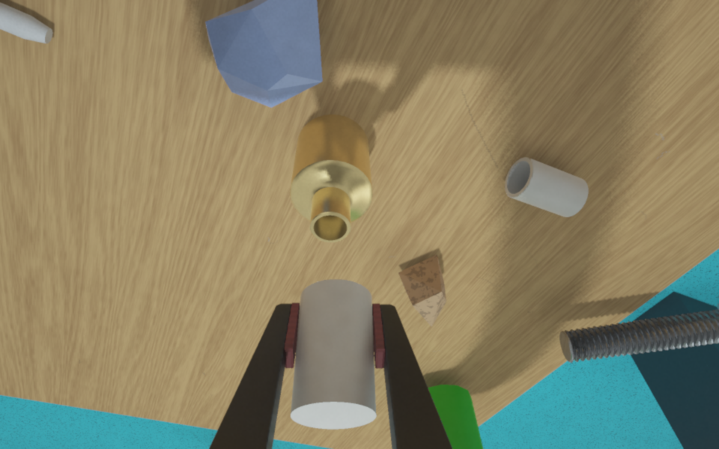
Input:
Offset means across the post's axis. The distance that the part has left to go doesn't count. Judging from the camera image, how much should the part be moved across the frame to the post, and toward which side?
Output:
2 mm toward the left

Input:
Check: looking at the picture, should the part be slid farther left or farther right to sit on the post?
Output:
Farther left

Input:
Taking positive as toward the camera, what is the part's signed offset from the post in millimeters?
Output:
+10 mm

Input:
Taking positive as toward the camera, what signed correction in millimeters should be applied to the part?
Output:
-10 mm

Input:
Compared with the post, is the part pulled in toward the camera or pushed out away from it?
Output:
Pulled in

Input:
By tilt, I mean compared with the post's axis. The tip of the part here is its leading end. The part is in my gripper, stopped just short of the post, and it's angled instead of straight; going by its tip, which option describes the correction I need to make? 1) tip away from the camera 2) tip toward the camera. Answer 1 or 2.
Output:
1

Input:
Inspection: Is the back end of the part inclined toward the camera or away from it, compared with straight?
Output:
The back end is inclined 9° away from the camera.

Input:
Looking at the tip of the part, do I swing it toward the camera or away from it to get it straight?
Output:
Away
